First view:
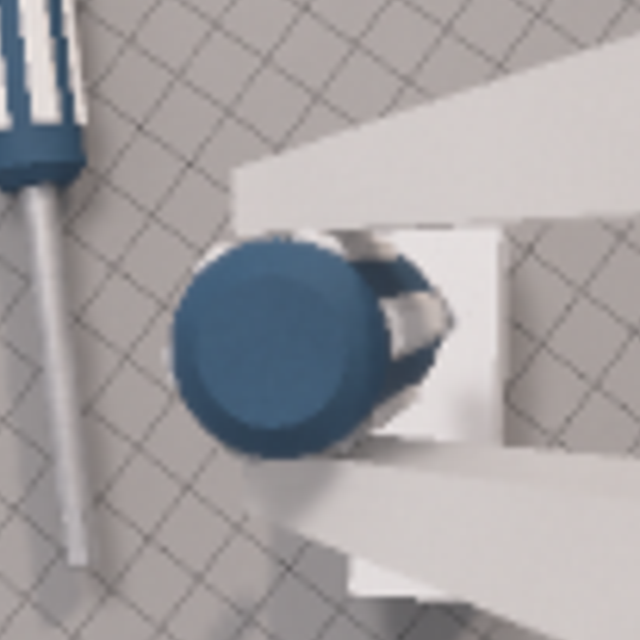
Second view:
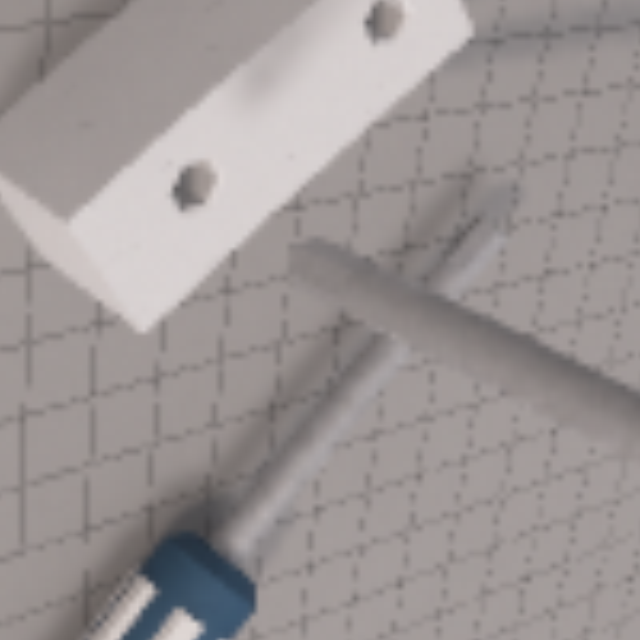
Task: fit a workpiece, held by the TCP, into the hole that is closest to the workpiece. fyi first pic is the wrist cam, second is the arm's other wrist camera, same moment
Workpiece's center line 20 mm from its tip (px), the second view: [427, 321]

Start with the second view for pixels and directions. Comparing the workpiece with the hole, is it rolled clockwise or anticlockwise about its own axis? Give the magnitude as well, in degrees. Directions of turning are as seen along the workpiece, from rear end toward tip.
Hard to tell from this view: somewhere between 19° clockwise and 16° anticlockwise. I'd look again from closer, or from another side.

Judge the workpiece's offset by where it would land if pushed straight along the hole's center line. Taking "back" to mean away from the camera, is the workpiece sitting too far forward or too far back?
too far forward
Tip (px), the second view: [304, 260]
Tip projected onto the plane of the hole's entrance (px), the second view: [187, 184]
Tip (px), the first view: [427, 306]
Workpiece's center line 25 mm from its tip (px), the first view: [407, 312]
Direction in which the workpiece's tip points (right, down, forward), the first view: [0.27, -0.09, 0.96]
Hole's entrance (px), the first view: [434, 323]
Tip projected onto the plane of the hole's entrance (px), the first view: [443, 317]
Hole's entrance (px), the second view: [198, 186]
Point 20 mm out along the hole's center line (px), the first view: [420, 315]
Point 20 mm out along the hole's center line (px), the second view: [292, 248]

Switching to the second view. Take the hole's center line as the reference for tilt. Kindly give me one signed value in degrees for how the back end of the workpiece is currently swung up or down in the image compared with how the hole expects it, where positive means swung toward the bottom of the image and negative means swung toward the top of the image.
-5°

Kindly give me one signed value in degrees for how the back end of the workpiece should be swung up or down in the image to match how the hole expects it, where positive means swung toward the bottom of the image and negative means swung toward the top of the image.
+5°

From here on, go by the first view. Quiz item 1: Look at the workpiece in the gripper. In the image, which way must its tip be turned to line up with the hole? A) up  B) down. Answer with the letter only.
B

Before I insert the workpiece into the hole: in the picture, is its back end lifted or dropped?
Dropped
